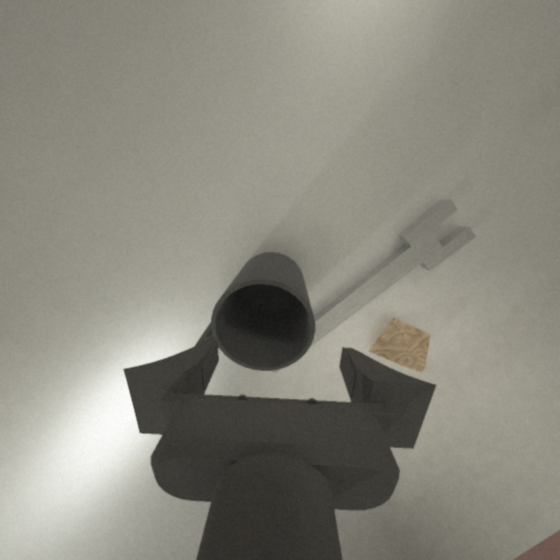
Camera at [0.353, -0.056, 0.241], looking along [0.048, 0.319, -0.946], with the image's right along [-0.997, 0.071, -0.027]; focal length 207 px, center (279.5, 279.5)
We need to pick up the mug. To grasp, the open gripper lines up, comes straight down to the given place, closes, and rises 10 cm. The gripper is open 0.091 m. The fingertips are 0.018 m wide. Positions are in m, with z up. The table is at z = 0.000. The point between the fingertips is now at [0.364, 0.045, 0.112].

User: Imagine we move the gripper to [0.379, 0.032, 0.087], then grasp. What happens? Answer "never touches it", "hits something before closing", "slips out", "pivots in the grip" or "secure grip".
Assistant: secure grip

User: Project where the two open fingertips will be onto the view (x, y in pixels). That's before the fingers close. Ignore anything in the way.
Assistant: [207, 318] and [314, 323]

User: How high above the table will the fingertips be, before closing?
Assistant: 0.087 m
